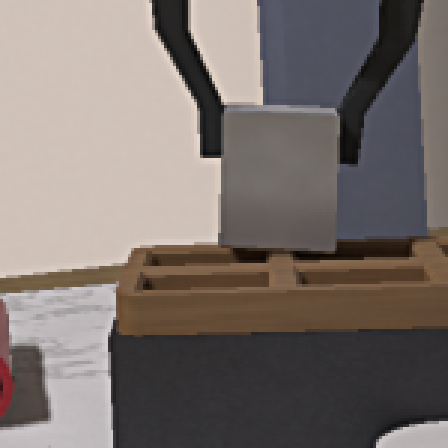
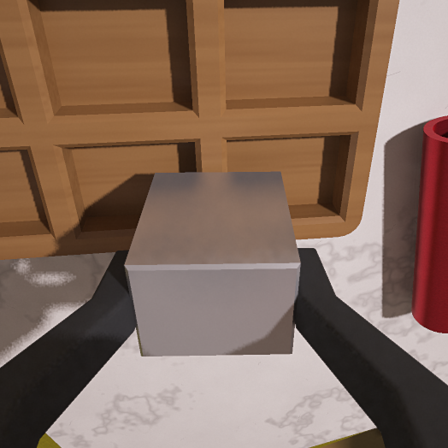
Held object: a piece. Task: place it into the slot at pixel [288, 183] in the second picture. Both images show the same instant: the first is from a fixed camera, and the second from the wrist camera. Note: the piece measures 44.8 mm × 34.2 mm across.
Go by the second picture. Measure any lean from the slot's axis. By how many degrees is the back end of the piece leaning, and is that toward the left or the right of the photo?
5.2°, toward the left.
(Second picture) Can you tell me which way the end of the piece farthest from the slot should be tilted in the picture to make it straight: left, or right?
Right
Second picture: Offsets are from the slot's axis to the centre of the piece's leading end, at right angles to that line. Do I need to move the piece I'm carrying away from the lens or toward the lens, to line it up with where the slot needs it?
I need to move it toward the lens.
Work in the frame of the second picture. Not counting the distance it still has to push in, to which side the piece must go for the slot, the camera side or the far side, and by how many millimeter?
To the camera side, 2.6 mm.
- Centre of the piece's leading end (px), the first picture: [275, 243]
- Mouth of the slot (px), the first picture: [208, 255]
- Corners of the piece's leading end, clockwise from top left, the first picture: [222, 233], [327, 239], [332, 253], [220, 247]
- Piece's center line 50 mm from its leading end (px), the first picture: [280, 117]
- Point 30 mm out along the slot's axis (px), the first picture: [204, 179]
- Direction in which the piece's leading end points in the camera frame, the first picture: [-0.04, 1.00, 0.02]
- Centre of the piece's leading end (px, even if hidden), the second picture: [219, 211]
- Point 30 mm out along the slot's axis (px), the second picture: [307, 227]
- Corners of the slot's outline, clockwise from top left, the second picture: [227, 142], [352, 136], [341, 218], [228, 225]
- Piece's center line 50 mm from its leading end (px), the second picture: [215, 305]
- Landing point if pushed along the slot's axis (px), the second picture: [219, 208]
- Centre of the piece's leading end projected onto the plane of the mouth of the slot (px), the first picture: [275, 248]
